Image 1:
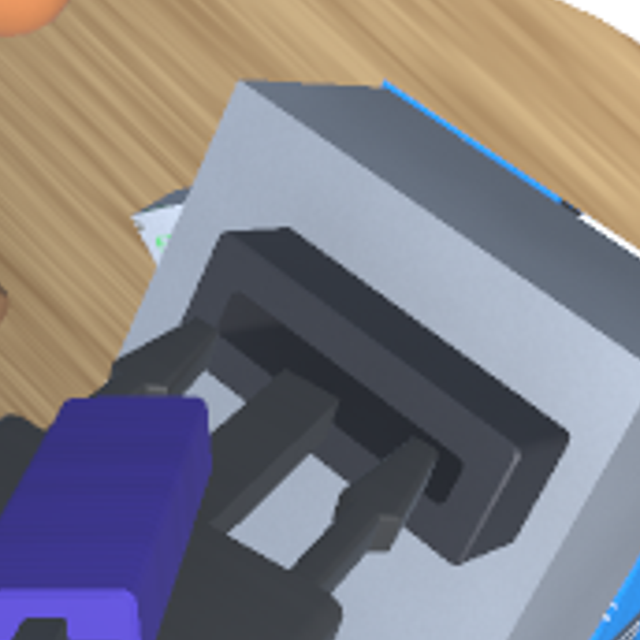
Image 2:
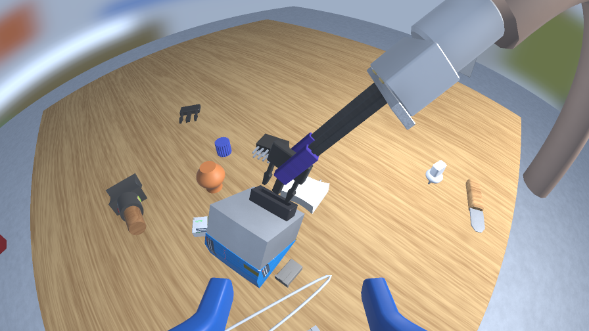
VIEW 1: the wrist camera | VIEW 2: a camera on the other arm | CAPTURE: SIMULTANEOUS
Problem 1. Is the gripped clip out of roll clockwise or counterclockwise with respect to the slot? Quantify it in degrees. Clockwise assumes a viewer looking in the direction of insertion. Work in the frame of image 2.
1 degree counterclockwise
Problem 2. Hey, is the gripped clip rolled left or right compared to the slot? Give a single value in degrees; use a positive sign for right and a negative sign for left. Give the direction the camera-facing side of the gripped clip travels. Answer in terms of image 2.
1
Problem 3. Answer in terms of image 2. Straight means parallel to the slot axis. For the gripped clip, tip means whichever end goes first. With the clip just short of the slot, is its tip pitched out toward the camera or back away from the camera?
Back away from the camera
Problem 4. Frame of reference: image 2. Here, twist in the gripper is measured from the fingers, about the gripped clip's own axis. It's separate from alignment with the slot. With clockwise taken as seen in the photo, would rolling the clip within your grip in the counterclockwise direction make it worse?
No
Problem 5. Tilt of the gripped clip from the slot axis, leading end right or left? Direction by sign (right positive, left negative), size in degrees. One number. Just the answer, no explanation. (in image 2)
-6
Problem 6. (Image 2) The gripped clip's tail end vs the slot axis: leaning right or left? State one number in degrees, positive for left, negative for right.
-6
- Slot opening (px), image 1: (335, 394)
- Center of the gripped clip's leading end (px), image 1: (308, 401)
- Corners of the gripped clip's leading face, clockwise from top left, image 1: (192, 314), (439, 450), (424, 489), (182, 354)
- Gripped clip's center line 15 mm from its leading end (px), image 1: (241, 463)
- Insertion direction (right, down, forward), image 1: [0.48, -0.11, 0.87]
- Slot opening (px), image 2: (274, 196)
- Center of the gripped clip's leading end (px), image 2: (276, 191)
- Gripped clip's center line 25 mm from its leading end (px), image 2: (283, 173)
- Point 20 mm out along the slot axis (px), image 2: (279, 179)
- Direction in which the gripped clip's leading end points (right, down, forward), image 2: [-0.34, 0.72, 0.60]
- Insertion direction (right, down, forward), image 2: [-0.27, 0.90, 0.33]
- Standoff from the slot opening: 5.9 mm
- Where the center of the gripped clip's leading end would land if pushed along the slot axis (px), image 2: (274, 196)
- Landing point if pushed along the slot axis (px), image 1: (337, 394)
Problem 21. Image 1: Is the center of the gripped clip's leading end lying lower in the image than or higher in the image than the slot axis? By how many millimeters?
0.1 mm lower
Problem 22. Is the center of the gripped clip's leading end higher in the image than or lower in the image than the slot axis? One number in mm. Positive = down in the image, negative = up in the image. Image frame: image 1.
0.1
